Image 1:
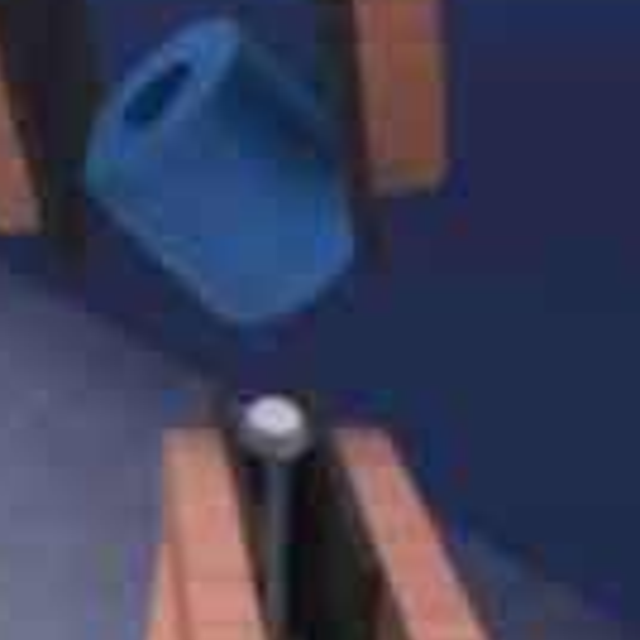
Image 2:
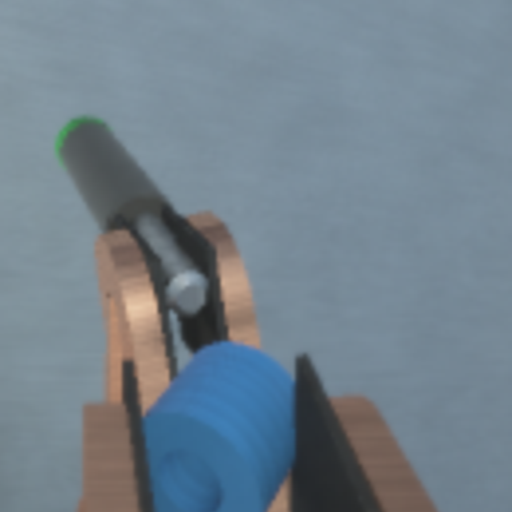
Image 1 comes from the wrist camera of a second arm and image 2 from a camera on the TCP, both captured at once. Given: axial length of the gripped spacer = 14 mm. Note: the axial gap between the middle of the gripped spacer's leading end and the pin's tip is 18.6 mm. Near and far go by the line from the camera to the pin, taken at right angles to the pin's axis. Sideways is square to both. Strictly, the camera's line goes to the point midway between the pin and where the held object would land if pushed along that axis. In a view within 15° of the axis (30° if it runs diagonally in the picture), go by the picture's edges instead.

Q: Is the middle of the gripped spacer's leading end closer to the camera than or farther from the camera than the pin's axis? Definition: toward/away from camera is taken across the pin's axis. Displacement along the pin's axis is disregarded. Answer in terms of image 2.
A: Farther

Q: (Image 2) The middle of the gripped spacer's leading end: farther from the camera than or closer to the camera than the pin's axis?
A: Farther

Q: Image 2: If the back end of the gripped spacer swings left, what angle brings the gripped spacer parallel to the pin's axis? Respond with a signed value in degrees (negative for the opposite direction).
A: -37

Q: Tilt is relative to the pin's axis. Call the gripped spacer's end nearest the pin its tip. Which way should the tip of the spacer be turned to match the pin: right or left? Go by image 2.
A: Left
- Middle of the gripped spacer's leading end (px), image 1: (293, 237)
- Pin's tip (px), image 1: (274, 416)
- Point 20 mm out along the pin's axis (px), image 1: (289, 194)
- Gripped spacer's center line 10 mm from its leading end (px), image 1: (198, 143)
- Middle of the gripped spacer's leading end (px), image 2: (245, 403)
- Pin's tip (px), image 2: (191, 298)
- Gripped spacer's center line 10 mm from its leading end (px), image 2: (208, 455)
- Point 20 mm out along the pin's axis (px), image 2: (249, 381)
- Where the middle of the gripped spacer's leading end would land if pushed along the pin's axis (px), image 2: (192, 323)
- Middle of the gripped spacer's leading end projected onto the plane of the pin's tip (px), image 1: (279, 448)
